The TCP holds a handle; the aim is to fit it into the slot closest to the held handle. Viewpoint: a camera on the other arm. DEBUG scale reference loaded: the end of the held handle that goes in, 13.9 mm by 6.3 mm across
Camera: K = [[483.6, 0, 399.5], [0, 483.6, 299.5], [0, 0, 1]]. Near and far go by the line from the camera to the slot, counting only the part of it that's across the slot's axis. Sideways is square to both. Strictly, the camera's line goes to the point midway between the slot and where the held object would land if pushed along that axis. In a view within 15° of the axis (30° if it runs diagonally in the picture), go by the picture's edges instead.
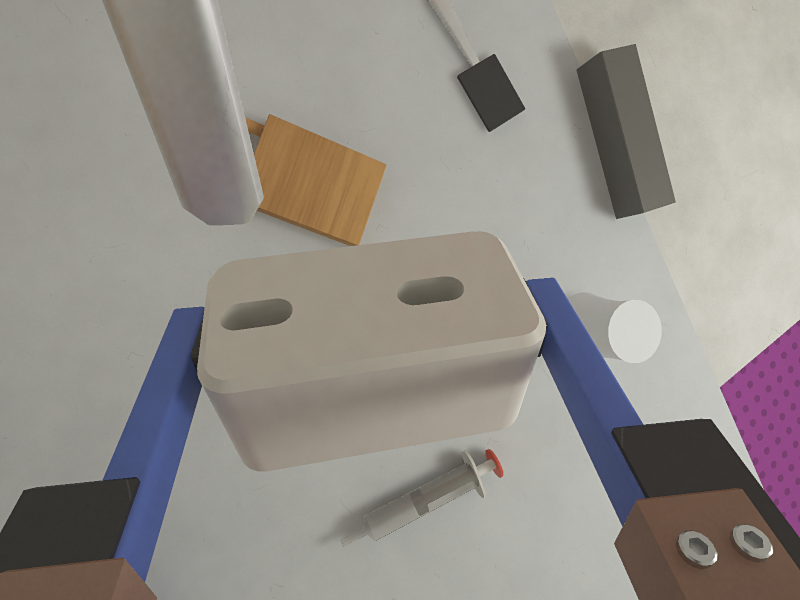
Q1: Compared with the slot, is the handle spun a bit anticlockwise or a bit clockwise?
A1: clockwise
